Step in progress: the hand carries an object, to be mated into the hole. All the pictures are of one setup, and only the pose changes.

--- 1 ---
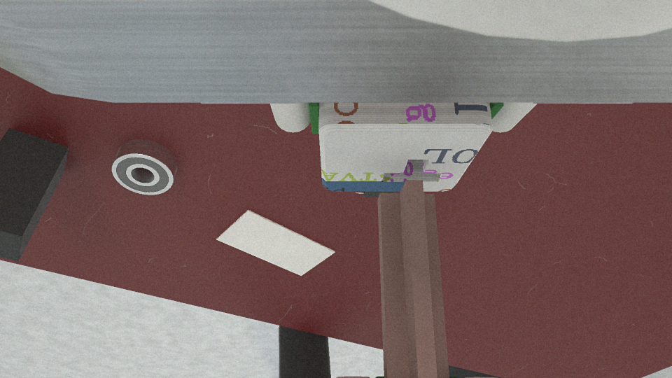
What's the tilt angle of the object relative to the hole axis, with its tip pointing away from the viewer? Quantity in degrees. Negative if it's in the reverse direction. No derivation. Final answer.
1.5
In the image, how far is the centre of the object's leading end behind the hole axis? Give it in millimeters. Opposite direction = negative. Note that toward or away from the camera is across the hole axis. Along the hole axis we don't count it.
-2
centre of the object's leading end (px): (408, 190)
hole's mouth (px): (414, 171)
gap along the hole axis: 6 mm

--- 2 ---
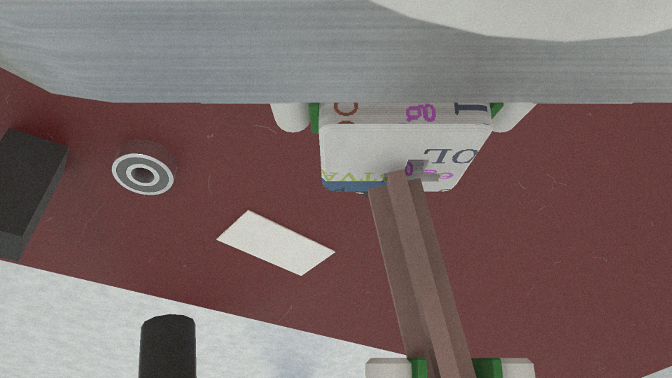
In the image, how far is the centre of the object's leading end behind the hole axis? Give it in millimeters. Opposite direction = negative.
-1
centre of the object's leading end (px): (394, 180)
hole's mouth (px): (414, 171)
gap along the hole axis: 3 mm
